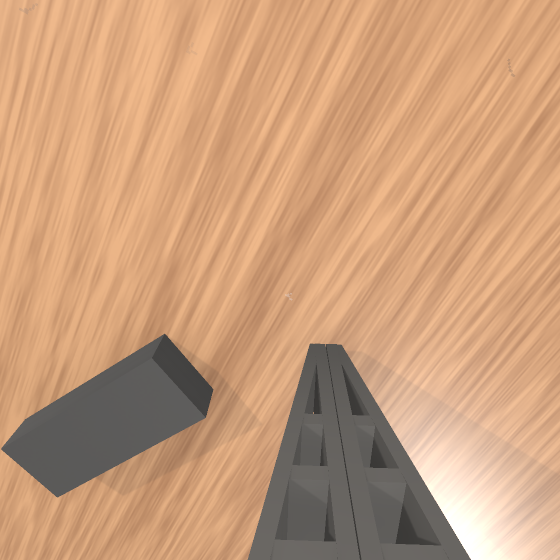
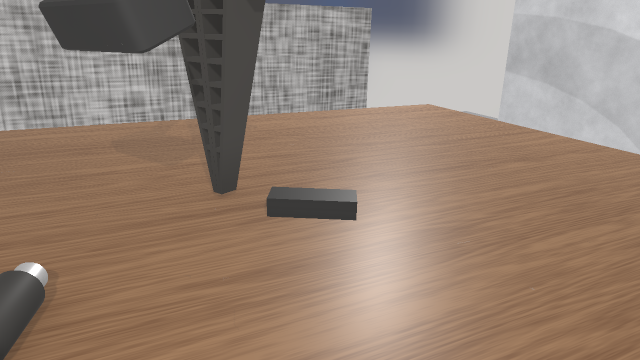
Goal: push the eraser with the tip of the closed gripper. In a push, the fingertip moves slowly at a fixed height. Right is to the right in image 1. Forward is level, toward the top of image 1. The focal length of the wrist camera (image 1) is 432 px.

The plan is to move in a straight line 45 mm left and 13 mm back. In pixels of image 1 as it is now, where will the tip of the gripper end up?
(154, 404)

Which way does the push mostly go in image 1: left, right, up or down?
left

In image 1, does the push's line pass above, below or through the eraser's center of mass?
Through it

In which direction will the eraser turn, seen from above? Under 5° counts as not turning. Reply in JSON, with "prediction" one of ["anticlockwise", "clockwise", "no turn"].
{"prediction": "no turn"}
